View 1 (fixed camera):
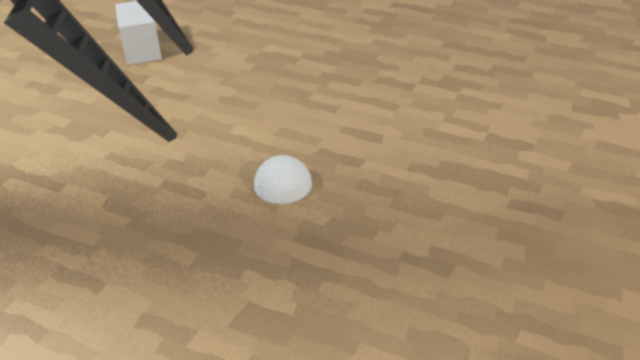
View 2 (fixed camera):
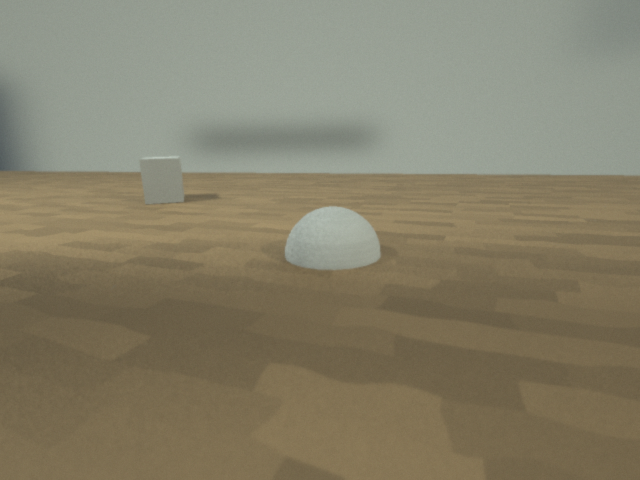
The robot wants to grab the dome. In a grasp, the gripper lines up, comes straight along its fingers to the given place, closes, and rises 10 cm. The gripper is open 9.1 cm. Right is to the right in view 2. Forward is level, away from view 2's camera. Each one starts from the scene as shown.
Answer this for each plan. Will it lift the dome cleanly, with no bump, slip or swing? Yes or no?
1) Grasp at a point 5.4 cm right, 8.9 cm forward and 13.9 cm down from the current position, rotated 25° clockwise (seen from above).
No
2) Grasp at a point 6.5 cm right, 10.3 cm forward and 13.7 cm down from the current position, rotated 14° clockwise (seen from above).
No
